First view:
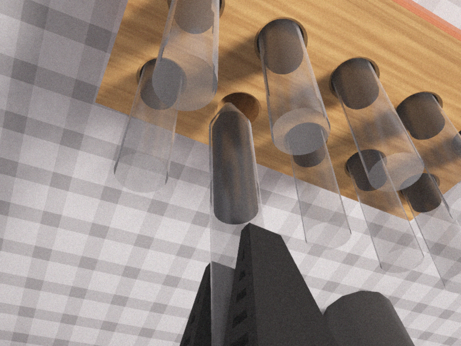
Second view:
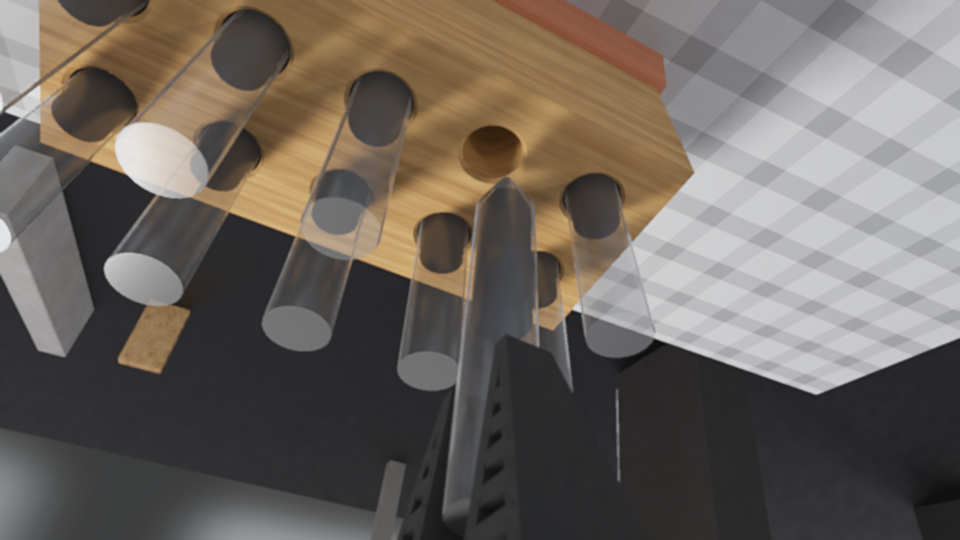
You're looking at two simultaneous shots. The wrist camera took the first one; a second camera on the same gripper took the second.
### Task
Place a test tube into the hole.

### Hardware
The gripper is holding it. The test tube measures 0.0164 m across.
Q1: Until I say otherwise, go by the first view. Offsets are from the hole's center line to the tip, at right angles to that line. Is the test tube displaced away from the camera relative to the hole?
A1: No
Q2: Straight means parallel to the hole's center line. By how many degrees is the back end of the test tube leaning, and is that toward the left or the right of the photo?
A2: 2°, toward the right.
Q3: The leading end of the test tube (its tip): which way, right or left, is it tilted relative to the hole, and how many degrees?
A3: Left, 2°
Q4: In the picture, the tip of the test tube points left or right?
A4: left
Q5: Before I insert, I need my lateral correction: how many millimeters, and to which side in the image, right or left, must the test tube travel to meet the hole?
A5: 4 mm, right
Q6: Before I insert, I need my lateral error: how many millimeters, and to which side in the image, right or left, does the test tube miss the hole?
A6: 4 mm, left
